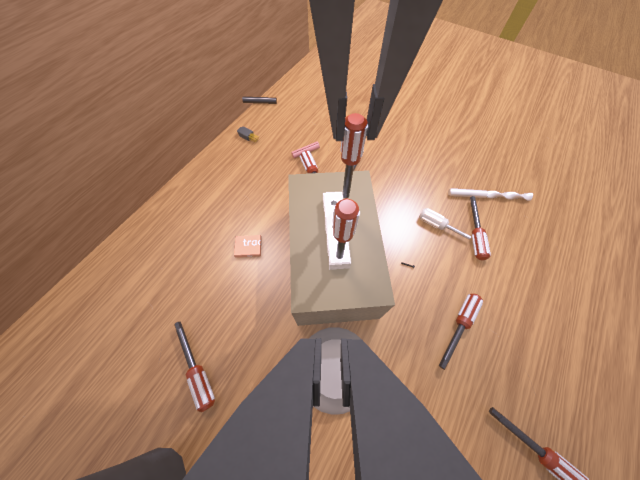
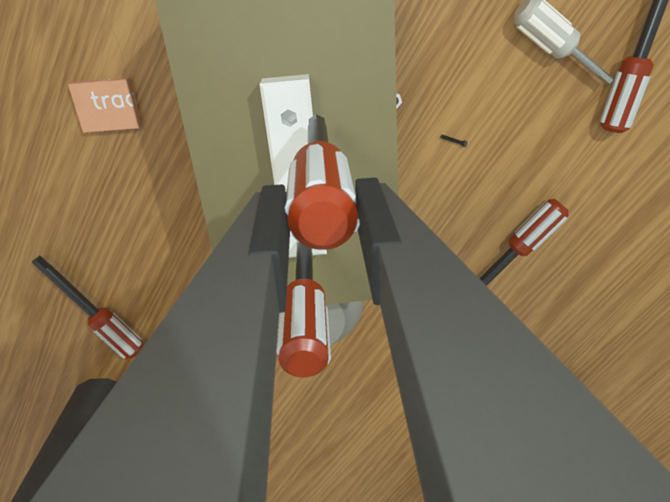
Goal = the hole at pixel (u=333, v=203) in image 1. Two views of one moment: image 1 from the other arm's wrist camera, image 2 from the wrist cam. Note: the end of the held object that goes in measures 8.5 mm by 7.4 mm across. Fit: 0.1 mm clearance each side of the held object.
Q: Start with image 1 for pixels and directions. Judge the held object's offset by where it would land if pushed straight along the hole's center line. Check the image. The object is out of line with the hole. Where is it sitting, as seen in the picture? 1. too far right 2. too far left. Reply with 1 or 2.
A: 1
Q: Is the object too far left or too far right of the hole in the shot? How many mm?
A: Right, 13.0 mm
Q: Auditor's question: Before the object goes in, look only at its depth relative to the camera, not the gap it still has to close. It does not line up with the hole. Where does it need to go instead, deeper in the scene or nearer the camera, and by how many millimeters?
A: Nearer the camera, 2.3 mm
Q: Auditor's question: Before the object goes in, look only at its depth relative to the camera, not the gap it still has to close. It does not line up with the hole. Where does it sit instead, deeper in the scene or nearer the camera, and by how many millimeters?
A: Deeper in the scene, 2.3 mm
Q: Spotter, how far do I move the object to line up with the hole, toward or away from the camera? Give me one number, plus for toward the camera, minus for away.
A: +2.3 mm
